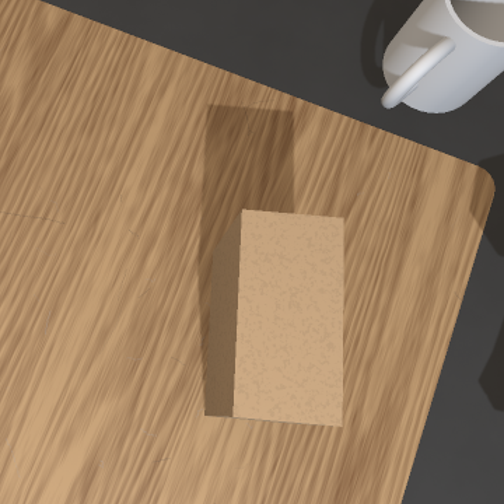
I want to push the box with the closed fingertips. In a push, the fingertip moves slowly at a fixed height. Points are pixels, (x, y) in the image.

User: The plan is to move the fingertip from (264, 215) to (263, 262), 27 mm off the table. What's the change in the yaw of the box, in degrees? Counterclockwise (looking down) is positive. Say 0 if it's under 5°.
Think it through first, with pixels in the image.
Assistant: In the image, it goes mostly down.
The center of mass is at (268, 325). Projected to the push's height, it's at (260, 329).
The push's line passes through the center of mass.
Pushing down, through the center of mass, slides it with almost no turn.
Answer: 0
